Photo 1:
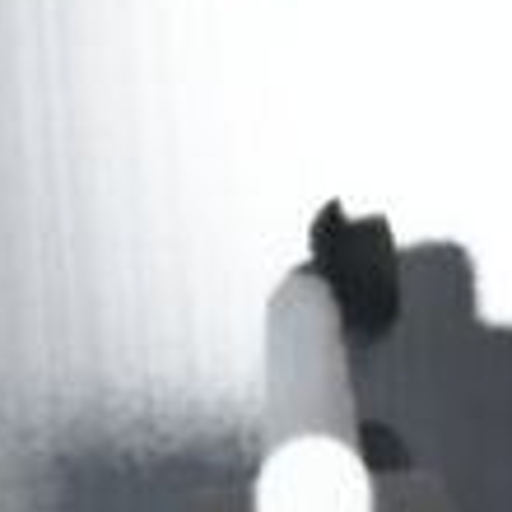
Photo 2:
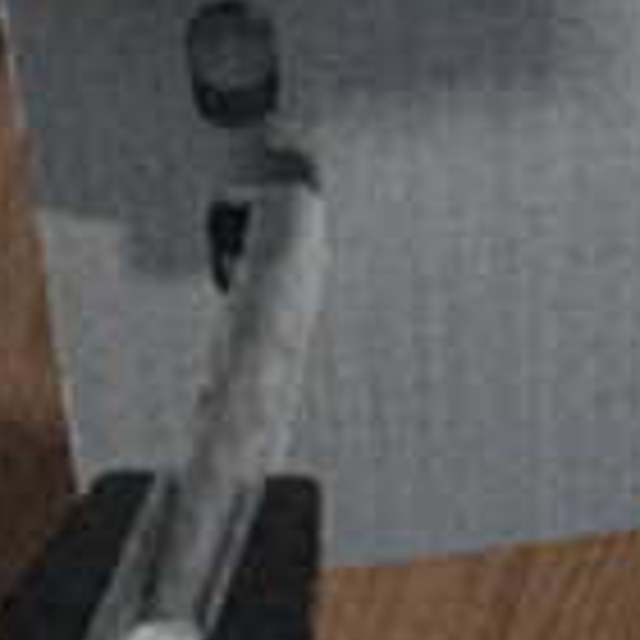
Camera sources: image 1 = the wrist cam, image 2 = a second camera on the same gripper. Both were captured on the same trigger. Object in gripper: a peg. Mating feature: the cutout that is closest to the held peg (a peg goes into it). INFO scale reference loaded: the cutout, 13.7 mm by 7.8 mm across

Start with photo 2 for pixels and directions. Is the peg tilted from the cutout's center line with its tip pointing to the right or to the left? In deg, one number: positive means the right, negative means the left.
+13

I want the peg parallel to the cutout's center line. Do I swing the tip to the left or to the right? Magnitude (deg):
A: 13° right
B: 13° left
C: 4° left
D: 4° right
B

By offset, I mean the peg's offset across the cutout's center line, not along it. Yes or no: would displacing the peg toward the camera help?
No

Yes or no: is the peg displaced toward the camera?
Yes

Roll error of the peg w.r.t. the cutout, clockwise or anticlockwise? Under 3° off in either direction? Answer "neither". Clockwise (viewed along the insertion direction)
neither

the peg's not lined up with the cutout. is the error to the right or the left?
to the right

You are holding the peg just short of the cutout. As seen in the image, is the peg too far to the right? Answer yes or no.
Yes

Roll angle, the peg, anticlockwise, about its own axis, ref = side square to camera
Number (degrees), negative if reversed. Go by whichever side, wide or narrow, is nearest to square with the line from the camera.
+15

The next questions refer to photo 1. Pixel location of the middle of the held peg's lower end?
(302,344)

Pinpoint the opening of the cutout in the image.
(353,270)

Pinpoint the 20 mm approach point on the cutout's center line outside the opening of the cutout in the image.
(307,327)

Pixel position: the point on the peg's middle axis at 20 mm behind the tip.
(307,406)

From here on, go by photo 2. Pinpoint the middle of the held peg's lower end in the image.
(291,235)

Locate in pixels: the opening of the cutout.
(250,246)

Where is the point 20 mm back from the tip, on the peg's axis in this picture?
(253,384)

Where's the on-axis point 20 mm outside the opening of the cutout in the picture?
(262,383)

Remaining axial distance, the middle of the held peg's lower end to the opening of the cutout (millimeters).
5.7 mm

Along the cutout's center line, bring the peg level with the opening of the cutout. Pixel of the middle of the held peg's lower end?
(287,199)

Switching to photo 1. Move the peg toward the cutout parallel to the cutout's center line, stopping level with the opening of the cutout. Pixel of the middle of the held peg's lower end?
(316,327)

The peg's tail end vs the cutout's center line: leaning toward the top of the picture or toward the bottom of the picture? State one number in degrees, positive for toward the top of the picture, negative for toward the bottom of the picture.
+2

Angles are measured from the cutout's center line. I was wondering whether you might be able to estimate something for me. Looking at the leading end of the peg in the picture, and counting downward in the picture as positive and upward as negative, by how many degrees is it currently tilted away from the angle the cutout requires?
+2°
